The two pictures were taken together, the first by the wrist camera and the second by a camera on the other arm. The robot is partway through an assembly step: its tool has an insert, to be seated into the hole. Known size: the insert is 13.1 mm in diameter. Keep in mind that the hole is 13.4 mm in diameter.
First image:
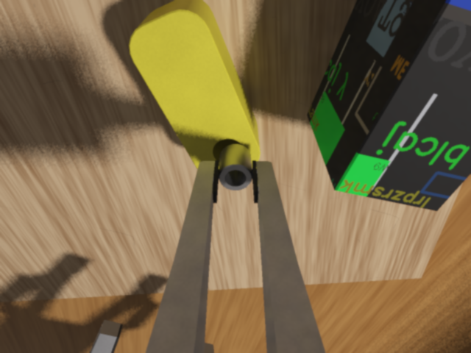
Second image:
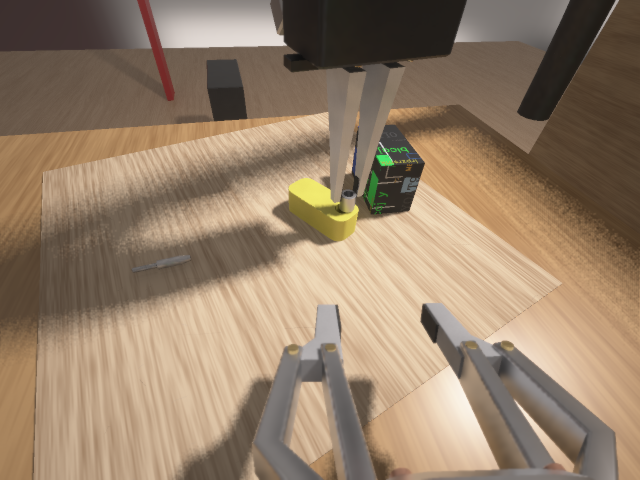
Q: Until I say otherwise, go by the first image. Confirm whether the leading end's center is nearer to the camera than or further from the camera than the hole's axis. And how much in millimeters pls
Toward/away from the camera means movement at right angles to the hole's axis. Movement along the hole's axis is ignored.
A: 1.5 mm further

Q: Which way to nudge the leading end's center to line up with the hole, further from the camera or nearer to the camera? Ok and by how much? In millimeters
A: 1.5 mm nearer

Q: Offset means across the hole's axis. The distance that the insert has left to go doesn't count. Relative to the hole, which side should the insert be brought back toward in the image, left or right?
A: Left

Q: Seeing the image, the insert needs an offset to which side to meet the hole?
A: The left

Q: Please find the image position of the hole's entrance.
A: (228, 152)

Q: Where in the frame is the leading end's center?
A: (235, 157)

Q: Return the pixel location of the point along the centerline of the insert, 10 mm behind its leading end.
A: (235, 171)

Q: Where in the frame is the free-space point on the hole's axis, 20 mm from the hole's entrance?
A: (227, 182)

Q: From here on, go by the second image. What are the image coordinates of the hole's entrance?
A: (342, 208)

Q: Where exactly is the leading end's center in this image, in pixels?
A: (346, 207)

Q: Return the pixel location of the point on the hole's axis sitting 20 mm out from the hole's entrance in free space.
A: (345, 189)

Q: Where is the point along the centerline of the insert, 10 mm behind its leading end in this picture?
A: (348, 198)

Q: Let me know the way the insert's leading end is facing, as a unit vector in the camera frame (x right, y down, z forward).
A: [-0.04, 0.70, 0.71]

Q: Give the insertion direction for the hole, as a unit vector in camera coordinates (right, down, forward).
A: [-0.04, 0.70, 0.71]

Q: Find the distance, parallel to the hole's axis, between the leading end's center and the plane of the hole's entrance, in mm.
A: 1.4 mm

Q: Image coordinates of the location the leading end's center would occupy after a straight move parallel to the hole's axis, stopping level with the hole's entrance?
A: (346, 208)

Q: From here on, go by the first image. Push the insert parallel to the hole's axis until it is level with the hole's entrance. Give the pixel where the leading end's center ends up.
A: (235, 155)
